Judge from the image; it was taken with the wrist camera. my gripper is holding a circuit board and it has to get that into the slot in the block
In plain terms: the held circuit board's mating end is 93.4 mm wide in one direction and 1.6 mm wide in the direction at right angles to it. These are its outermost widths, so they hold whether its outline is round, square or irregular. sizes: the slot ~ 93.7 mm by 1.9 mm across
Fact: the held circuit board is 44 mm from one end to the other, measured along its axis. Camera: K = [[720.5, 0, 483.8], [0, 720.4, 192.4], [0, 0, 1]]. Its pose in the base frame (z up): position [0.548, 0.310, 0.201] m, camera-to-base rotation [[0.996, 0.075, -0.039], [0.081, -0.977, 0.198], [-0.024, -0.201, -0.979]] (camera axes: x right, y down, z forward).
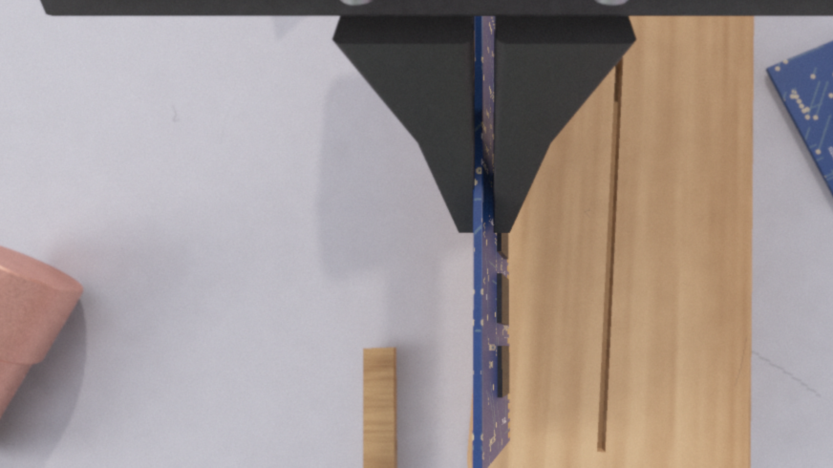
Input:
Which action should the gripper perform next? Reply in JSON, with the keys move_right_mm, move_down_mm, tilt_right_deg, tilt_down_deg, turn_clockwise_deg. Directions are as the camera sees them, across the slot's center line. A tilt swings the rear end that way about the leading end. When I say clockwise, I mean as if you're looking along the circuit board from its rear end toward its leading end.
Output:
{"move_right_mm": 24.9, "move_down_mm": 2.9, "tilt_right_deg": 6, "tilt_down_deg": 1, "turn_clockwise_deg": 5}
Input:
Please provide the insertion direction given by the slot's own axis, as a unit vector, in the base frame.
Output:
[0.00, 0.00, -1.00]
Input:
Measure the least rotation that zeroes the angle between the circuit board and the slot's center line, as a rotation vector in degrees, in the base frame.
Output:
[0, 7, 0]
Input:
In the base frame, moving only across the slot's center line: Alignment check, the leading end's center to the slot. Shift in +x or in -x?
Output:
+x
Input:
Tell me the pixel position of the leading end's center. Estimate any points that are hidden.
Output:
(505, 229)
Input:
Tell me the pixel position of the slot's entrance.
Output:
(610, 243)
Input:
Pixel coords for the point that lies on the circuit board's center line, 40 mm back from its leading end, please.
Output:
(481, 194)
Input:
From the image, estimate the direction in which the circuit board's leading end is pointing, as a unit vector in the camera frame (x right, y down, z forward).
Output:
[0.14, 0.21, 0.97]
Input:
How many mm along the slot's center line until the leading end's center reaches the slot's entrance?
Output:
Unclear from nearly end-on: probably 0 to 15 mm. A look from the side would settle it.
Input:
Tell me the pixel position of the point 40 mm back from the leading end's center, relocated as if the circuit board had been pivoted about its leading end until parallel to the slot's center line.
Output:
(506, 196)
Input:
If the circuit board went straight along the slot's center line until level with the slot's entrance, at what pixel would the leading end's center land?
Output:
(505, 231)
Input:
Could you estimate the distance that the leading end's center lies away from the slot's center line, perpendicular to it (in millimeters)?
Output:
25.0 mm
